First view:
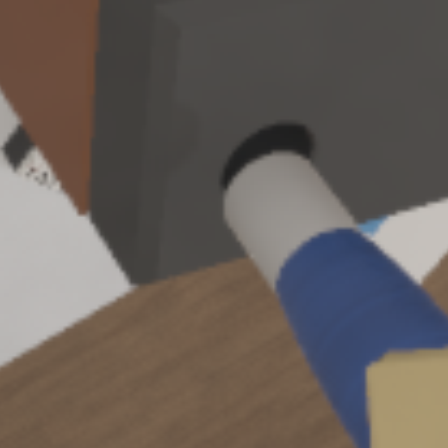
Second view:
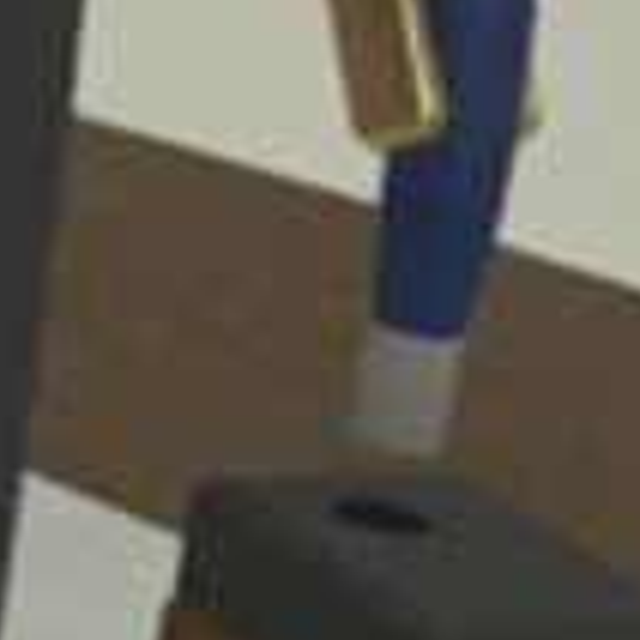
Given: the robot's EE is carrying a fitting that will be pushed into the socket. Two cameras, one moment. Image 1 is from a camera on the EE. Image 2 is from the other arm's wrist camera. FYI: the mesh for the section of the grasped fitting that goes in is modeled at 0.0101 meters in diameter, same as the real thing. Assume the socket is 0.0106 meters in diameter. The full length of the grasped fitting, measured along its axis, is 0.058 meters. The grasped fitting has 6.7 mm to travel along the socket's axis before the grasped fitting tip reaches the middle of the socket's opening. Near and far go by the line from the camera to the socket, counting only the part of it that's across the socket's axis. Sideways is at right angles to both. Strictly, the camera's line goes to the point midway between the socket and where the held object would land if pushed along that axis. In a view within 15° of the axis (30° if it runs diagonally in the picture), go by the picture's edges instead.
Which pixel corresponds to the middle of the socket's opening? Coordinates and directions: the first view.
(269, 166)
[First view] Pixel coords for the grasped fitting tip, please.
(267, 191)
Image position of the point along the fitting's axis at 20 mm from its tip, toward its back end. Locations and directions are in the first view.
(363, 324)
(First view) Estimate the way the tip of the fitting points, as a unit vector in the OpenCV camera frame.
[-0.38, -0.64, 0.67]
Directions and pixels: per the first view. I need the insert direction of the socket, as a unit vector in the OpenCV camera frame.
[-0.42, -0.65, 0.64]
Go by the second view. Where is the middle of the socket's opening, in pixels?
(379, 515)
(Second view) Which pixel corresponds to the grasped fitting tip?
(394, 441)
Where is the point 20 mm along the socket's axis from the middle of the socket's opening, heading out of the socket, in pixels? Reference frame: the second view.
(418, 332)
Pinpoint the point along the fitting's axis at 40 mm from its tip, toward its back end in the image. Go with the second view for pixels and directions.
(465, 68)
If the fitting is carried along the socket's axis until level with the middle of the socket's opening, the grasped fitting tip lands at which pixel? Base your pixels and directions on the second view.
(381, 500)
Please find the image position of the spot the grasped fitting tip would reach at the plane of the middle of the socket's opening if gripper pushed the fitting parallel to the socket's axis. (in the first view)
(236, 150)
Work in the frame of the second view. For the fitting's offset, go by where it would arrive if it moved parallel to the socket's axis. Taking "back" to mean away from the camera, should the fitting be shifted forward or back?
forward
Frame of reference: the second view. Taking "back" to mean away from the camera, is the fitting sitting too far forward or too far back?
too far back
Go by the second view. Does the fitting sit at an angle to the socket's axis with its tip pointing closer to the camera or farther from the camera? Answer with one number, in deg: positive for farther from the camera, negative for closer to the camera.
-3
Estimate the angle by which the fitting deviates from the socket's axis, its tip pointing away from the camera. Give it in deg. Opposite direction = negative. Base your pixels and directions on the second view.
-3
